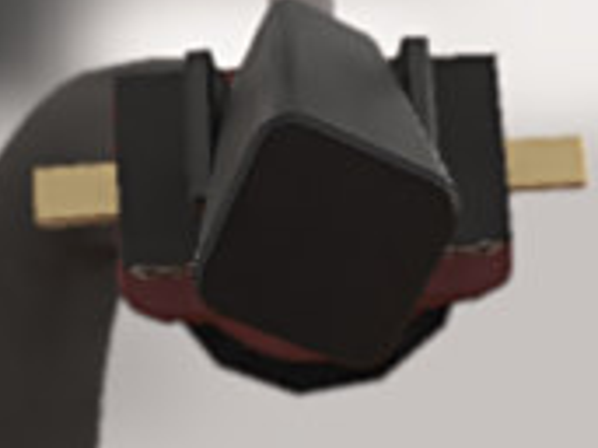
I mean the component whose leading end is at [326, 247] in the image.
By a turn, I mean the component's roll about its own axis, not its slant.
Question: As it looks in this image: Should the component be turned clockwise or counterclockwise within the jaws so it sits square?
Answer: counterclockwise

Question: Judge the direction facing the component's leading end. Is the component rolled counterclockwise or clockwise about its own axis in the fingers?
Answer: clockwise

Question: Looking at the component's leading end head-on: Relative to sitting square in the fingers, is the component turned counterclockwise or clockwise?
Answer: clockwise

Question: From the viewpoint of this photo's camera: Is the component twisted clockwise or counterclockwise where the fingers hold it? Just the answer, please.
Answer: clockwise
